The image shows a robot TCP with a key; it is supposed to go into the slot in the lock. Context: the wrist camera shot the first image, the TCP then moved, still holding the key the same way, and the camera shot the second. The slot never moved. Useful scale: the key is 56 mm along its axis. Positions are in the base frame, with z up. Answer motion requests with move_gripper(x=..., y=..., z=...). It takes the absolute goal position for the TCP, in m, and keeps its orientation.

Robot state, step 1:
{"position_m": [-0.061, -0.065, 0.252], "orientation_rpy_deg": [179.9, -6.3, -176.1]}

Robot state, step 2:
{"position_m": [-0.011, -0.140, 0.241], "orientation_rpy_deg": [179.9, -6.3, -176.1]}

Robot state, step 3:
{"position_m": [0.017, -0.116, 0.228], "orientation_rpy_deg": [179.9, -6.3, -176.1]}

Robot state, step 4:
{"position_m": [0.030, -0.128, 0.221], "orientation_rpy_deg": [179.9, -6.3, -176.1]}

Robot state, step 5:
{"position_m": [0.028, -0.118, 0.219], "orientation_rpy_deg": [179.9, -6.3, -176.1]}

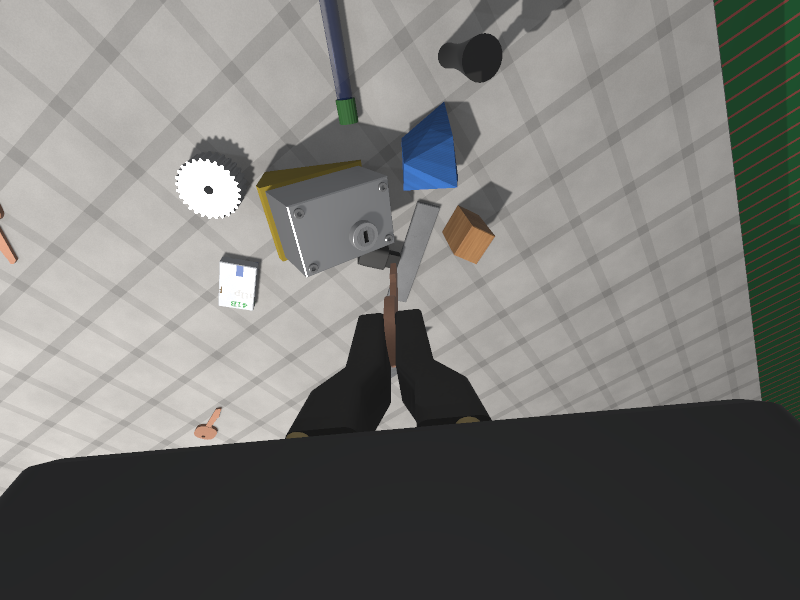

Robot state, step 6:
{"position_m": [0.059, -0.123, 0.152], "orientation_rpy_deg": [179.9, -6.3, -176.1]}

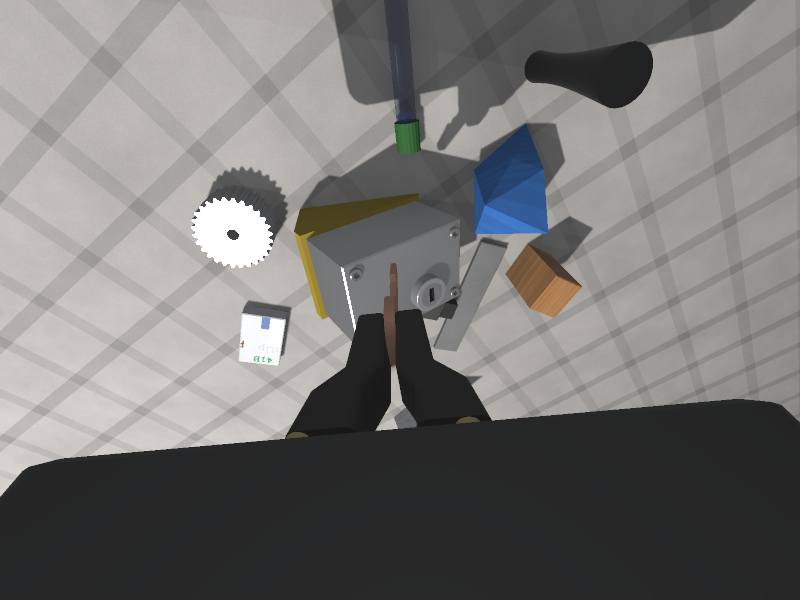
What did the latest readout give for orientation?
[179.9, -6.3, -176.1]
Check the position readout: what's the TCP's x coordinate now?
0.059
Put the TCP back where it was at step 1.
move_gripper(x=-0.061, y=-0.065, z=0.252)
